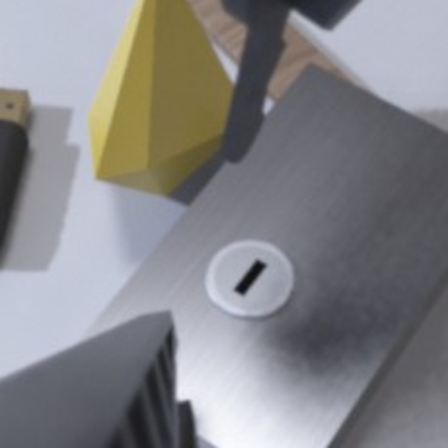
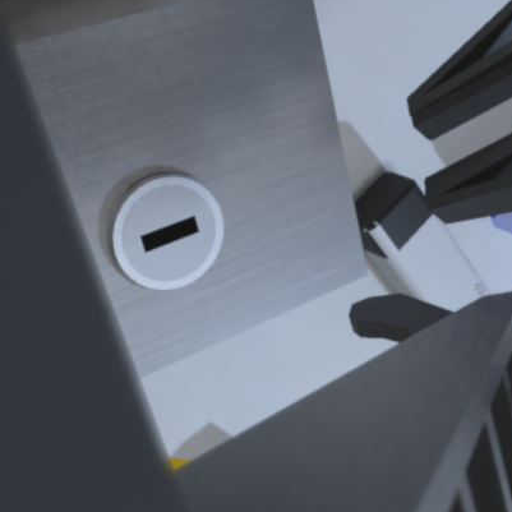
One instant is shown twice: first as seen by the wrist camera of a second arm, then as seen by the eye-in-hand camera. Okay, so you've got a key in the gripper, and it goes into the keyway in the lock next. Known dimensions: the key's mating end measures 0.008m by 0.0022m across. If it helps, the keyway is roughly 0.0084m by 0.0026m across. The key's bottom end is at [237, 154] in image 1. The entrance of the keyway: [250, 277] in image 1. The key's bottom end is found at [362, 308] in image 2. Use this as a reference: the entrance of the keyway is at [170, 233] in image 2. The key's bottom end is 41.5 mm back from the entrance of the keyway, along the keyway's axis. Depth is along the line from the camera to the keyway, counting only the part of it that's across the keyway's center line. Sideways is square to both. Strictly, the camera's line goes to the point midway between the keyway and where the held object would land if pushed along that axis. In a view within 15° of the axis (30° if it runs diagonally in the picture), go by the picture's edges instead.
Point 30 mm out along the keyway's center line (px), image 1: [252, 185]
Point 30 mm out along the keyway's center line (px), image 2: [285, 291]

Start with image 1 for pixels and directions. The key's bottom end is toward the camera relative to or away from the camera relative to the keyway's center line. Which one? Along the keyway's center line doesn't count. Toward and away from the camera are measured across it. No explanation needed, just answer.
Toward

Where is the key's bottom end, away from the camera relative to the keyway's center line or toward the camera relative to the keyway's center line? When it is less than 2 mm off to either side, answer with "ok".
Toward
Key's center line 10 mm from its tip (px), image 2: [404, 324]
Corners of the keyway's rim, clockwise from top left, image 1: [256, 258], [268, 265], [243, 297], [232, 290]
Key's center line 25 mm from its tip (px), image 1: [272, 21]
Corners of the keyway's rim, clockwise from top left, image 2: [139, 235], [194, 215], [199, 231], [145, 252]
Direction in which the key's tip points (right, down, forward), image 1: [-0.16, 0.37, 0.92]
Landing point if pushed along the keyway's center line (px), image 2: [193, 227]

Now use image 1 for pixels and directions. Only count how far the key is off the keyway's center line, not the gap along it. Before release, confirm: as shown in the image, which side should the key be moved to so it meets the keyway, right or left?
Right

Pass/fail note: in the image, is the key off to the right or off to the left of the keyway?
Off to the left
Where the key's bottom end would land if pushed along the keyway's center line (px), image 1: [238, 290]

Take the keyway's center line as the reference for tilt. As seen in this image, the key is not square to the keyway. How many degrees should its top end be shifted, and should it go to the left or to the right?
10 degrees, to the left
